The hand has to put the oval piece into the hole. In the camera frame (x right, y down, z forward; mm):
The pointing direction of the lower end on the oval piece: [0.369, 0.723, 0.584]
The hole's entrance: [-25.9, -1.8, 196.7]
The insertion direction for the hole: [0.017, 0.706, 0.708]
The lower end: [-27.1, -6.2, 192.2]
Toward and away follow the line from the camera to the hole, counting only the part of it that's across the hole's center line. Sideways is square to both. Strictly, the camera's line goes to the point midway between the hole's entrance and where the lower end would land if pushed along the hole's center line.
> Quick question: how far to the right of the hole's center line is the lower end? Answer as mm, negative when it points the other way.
-1.0
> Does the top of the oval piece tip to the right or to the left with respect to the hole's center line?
Left
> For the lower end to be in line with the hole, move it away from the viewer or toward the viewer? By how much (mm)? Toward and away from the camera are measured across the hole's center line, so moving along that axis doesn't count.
0.2 mm toward
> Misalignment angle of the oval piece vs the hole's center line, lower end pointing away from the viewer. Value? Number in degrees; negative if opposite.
-10
